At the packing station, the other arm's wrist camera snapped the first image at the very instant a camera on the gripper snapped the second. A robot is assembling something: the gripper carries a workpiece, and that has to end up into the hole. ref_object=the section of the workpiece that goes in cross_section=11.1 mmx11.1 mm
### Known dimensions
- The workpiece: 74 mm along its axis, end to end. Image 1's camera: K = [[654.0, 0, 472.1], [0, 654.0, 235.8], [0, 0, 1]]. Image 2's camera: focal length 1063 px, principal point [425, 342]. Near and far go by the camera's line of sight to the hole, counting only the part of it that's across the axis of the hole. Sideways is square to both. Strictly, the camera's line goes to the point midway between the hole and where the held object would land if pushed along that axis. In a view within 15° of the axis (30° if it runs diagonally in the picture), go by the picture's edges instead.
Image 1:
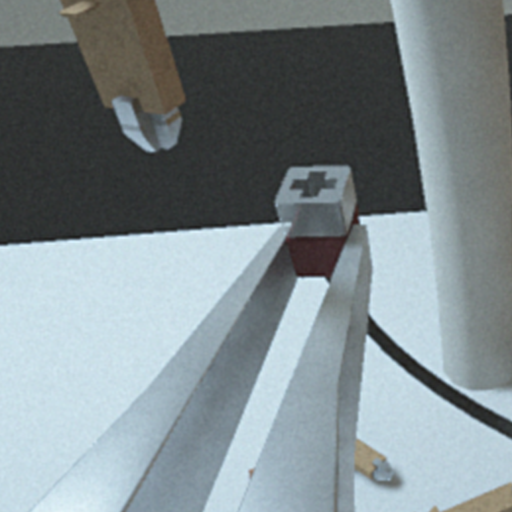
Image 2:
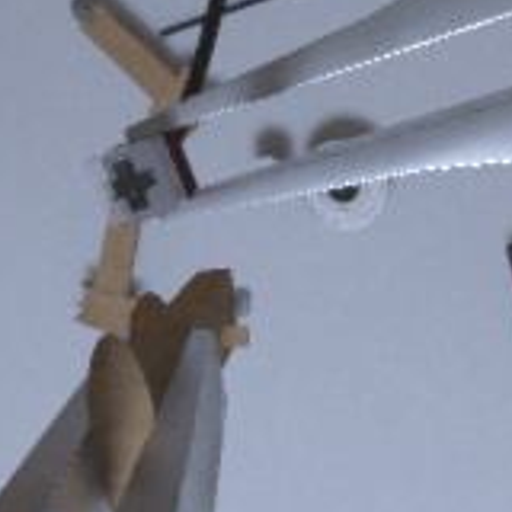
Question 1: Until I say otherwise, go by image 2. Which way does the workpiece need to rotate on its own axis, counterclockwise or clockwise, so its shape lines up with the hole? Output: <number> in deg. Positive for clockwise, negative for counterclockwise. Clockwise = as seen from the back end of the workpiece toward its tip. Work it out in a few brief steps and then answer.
Across its tip, its midline runs from [213, 292] to [242, 291]
Matched to the hole, that would run from [214, 296] to [241, 287]
So it's rolled about 16° clockwise
Answer: -16
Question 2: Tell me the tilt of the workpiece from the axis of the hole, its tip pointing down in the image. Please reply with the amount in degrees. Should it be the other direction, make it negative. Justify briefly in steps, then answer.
Tip at [228, 292]
50 mm back along its center line: [168, 377]
If it were straight, that would be at [176, 378]
The difference has a component of 1.4 px up in the image
At about 5.94 px/mm, that's 1.4 / 5.94 = 0.2 mm
Its back end leans asin(0.2 / 50) = 0° that way
Answer: 0
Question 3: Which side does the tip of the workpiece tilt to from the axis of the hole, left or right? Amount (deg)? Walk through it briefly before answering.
Tip at [228, 292]
50 mm back along its center line: [168, 377]
If it were straight, that would be at [176, 378]
The difference has a component of 8.0 px left
At about 6.34 px/mm, that's 8.0 / 6.34 = 1.3 mm
Its back end leans asin(1.3 / 50) = 1° that way, so its tip points right
Answer: right, 1 deg
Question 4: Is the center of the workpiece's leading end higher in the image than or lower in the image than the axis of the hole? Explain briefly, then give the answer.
Tip at [228, 292], hole at [131, 185]
Gap along the axis ≈ 22.0 mm
Pushed straight in, it lands at [244, 264]
Its miss has a component of 79.5 px down in the image
Scale that way ≈ 4.48 px/mm
Offset = 79.5 / 4.48 = 17.7 mm
Answer: lower
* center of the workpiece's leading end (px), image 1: [160, 144]
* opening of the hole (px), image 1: [313, 184]
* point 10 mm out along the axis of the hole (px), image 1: [305, 149]
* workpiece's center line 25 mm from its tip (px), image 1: [116, 24]
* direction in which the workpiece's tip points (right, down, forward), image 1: [0.03, 0.79, 0.61]
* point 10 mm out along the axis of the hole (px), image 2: [119, 194]
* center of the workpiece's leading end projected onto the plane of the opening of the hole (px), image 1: [193, 228]
